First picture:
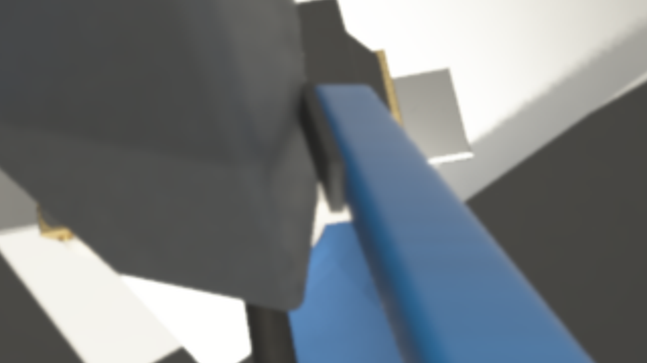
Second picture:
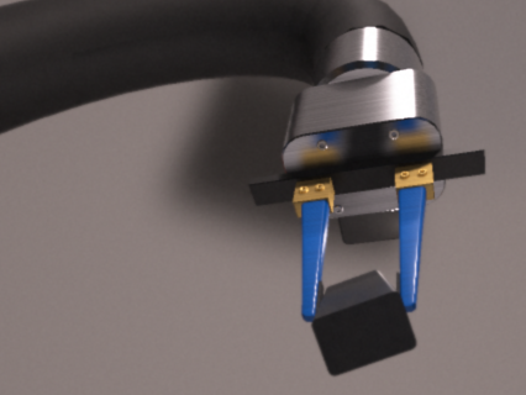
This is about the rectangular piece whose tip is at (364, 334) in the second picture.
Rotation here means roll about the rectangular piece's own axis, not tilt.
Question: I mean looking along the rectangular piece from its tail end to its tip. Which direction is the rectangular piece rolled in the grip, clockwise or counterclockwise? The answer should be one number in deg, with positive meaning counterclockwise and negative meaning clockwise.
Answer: -13

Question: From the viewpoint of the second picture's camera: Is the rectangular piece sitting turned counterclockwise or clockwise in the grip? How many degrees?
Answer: 13° counterclockwise

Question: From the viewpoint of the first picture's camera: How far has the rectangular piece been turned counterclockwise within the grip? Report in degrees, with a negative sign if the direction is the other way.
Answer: -13

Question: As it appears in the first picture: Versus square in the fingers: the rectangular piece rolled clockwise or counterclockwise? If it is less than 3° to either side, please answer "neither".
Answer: clockwise
